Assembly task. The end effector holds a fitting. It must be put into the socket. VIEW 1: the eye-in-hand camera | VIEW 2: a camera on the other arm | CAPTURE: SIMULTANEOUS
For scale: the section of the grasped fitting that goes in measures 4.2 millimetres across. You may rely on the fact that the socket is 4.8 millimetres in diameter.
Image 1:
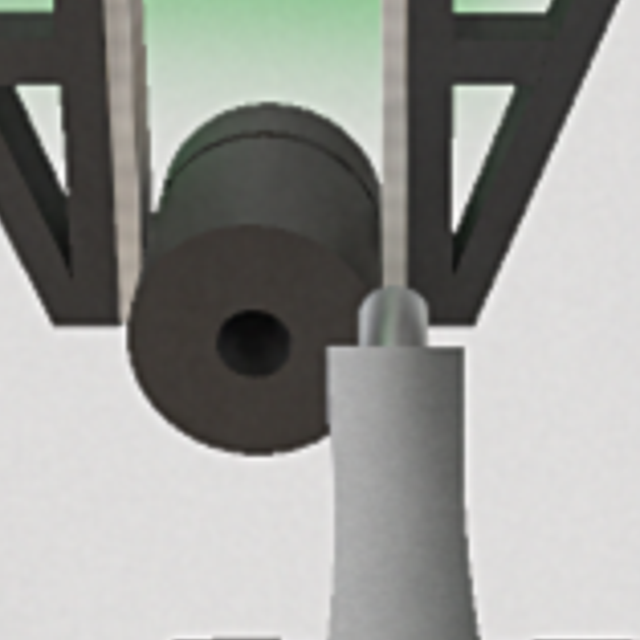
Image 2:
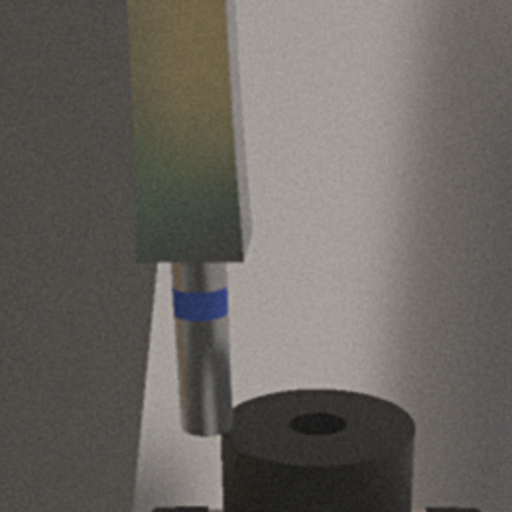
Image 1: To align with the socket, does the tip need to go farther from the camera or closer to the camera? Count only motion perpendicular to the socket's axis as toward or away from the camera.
farther
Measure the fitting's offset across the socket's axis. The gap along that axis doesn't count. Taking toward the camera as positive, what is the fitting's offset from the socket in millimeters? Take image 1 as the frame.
3.0 mm
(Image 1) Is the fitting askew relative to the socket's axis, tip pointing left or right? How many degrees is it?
left, 0.6 degrees
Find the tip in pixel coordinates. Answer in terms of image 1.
(394, 315)
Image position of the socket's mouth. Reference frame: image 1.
(254, 344)
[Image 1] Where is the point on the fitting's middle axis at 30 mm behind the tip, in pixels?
(400, 567)
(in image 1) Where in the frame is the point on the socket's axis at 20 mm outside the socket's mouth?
(232, 501)
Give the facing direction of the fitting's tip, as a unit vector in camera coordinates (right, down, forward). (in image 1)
[-0.02, -0.50, 0.87]
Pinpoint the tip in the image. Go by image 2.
(207, 426)
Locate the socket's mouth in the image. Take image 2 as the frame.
(317, 423)
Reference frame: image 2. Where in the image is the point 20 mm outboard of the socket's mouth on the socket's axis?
(318, 175)
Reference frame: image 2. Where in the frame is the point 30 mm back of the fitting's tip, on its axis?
(185, 19)
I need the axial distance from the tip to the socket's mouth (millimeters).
0.7 mm
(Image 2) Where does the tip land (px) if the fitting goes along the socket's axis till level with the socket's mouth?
(207, 434)
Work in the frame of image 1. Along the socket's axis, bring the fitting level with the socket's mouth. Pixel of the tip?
(394, 310)
